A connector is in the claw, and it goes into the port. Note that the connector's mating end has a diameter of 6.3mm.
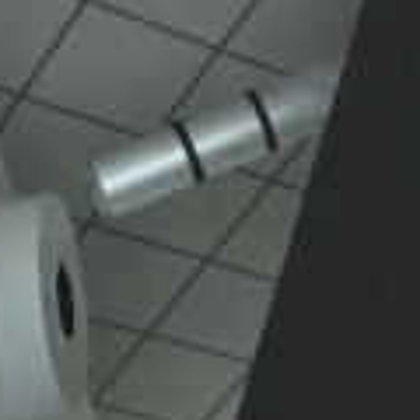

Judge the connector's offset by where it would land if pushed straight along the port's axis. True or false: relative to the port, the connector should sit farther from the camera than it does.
False
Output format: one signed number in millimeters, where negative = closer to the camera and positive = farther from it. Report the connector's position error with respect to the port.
6
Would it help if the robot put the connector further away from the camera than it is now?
No
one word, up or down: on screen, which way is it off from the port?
up
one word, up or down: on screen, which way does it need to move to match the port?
down
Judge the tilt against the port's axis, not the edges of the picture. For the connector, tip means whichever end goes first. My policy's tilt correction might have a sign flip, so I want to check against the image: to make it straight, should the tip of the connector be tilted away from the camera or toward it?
The tip should be tilted away from the camera.
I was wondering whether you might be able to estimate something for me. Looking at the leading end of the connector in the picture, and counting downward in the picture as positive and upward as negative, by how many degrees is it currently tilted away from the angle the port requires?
+15°
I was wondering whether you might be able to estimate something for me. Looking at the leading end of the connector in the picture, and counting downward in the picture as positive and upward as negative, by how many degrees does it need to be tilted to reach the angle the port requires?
-15°
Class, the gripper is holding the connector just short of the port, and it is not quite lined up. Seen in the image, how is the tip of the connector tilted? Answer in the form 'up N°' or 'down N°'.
down 15°
